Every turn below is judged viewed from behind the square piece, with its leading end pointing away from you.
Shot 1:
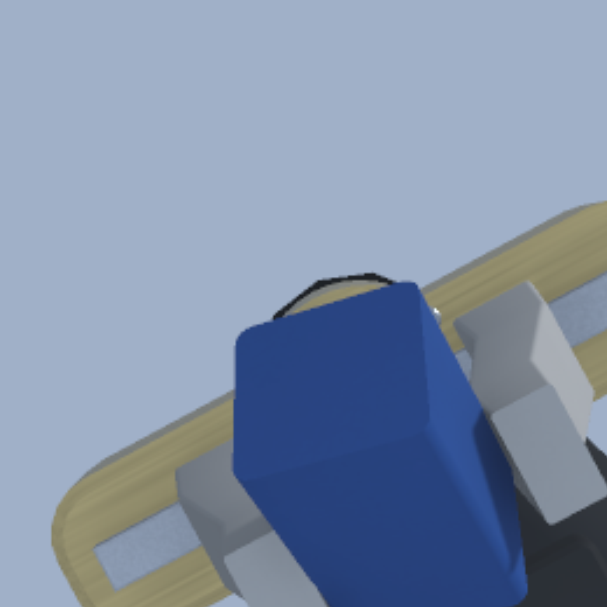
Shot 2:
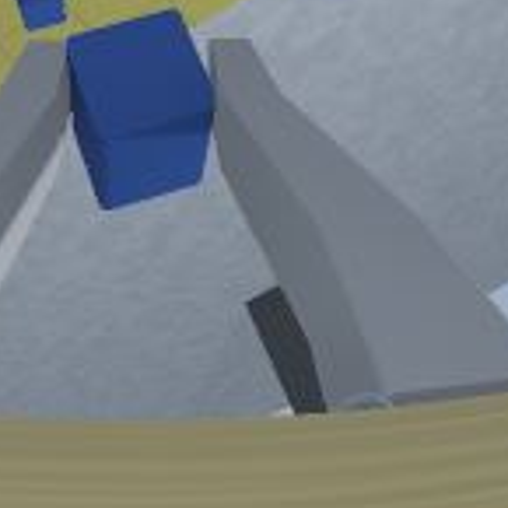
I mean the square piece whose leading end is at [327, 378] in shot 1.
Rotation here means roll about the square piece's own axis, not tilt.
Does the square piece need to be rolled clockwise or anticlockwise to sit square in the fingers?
clockwise
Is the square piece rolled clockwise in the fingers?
no
